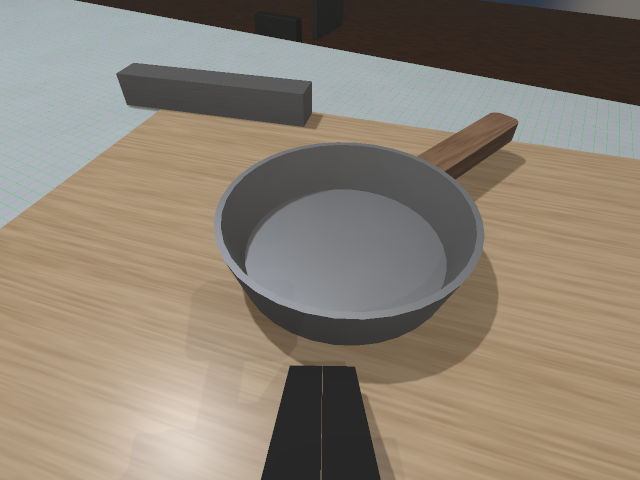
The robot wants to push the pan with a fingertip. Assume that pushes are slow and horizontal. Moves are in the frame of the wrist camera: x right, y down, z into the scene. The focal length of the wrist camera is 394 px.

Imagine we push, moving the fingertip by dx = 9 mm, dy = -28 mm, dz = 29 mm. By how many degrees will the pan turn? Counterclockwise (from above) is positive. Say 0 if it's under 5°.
0
